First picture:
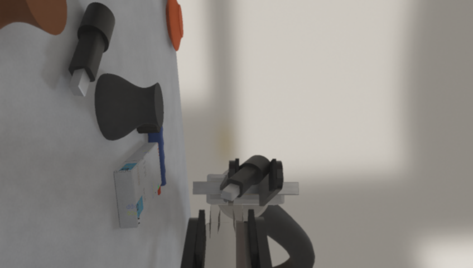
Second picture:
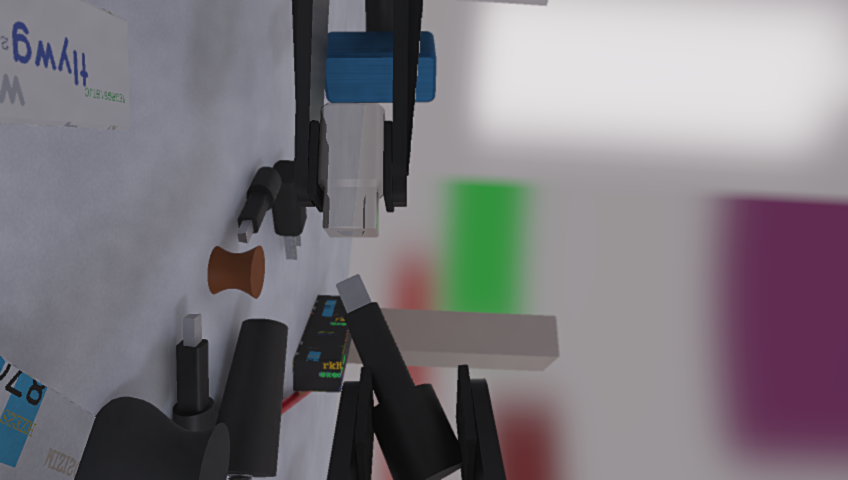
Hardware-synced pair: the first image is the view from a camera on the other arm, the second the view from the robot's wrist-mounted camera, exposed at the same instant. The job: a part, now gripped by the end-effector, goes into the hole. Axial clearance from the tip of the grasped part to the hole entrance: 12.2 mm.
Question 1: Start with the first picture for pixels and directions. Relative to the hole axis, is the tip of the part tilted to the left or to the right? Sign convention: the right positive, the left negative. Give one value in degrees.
-24
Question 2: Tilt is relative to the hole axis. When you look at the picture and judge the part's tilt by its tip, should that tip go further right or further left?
The tip should go further right.
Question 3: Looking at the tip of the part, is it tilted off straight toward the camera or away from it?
Toward
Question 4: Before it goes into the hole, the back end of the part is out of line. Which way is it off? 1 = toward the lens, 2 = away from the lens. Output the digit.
2
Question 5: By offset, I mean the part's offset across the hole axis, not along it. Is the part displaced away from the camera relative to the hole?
Yes
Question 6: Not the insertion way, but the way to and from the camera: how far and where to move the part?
2 mm closer to the camera
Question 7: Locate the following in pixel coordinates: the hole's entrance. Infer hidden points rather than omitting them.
[226, 212]
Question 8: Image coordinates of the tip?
[226, 195]
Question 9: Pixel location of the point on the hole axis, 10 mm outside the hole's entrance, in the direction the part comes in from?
[226, 194]
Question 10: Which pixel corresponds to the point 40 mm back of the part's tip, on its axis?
[255, 168]
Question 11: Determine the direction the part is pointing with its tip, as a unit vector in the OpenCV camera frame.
[-0.38, 0.19, -0.90]
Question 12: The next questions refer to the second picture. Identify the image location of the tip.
[348, 281]
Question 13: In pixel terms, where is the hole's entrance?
[351, 233]
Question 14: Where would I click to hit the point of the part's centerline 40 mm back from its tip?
[419, 445]
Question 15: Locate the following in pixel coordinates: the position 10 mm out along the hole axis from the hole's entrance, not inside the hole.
[350, 274]
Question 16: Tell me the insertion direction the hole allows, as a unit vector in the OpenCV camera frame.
[0.00, -0.98, 0.22]
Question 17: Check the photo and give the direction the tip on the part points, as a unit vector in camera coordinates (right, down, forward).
[-0.42, -0.78, 0.47]
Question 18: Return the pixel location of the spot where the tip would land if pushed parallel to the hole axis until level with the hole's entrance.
[350, 230]
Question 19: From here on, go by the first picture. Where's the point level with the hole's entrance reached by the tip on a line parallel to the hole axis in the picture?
[226, 216]
